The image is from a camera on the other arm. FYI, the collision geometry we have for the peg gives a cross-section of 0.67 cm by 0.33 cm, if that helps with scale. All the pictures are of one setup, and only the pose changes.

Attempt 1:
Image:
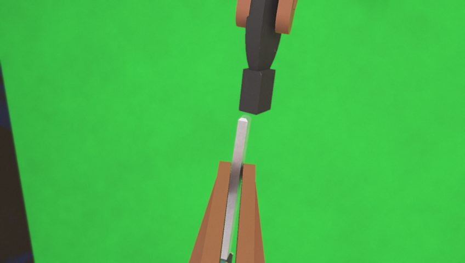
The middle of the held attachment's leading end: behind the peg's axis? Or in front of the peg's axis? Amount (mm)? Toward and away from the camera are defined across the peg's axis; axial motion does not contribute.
0.3 mm in front
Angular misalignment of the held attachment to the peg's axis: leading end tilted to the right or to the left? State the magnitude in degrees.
1.9° right
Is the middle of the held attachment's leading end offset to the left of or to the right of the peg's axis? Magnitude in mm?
3.0 mm right
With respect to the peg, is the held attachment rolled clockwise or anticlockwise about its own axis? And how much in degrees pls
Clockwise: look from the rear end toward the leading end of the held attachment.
18.0° clockwise
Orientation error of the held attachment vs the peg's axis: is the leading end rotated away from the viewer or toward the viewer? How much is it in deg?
1.8° away

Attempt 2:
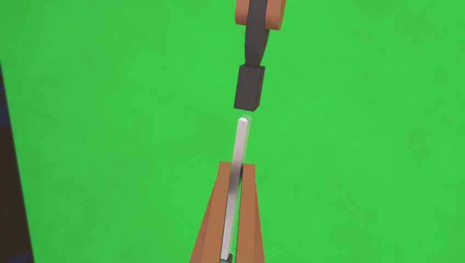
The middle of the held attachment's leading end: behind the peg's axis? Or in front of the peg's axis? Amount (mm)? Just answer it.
0.0 mm
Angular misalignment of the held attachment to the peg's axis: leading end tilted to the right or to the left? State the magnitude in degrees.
0.0°
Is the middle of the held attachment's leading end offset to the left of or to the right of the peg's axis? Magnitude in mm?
0.0 mm
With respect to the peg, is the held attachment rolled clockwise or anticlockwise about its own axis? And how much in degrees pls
0.0°
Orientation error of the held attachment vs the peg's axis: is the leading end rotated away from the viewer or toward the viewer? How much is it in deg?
0.0°

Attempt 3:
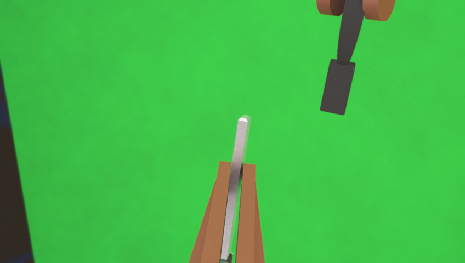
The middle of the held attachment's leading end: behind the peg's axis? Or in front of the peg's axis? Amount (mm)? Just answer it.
15.2 mm in front
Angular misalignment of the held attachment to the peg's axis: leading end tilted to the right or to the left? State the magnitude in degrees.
0.5° left
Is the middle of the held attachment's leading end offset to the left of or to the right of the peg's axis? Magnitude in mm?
27.6 mm right
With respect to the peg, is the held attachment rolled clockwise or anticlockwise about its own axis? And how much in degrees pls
1.8° clockwise
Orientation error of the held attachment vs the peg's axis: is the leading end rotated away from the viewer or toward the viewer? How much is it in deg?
2.1° away

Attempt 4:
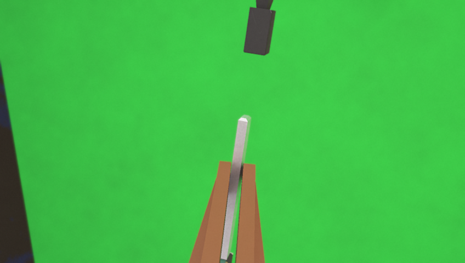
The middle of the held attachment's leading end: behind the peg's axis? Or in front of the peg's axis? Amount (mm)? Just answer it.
1.1 mm in front
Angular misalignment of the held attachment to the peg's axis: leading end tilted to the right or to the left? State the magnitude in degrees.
0.1° left
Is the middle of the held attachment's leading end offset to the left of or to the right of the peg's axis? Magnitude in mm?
0.6 mm right
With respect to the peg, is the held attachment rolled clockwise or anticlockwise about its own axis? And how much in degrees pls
1.0° anticlockwise
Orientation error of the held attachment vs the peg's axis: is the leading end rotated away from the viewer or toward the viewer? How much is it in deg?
0.5° toward

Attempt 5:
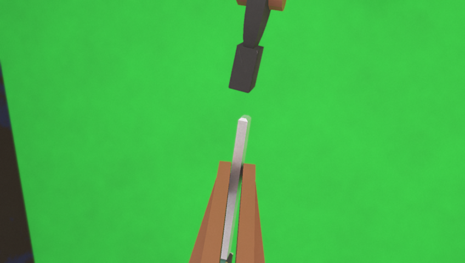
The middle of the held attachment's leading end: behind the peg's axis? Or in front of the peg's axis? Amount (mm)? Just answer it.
2.0 mm in front
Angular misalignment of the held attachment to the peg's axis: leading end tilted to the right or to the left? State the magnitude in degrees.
3.9° left
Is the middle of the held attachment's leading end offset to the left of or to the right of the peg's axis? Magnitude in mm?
2.6 mm left
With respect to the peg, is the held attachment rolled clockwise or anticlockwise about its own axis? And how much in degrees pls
0.0°
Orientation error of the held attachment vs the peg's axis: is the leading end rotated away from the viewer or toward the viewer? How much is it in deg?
4.0° away

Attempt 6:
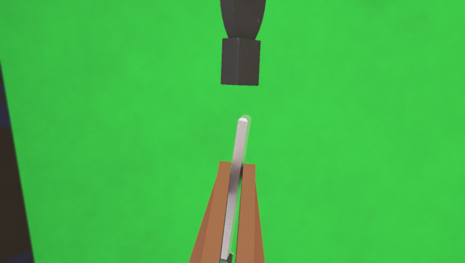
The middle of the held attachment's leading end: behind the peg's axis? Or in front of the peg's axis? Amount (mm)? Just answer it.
10.8 mm in front
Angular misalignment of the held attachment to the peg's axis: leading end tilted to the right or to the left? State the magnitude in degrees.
5.9° right
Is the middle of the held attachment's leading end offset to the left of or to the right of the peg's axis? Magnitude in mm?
3.4 mm left
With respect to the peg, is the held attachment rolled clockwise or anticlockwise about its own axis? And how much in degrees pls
30.8° clockwise
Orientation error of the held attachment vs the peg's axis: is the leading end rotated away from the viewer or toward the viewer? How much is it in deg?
9.3° toward
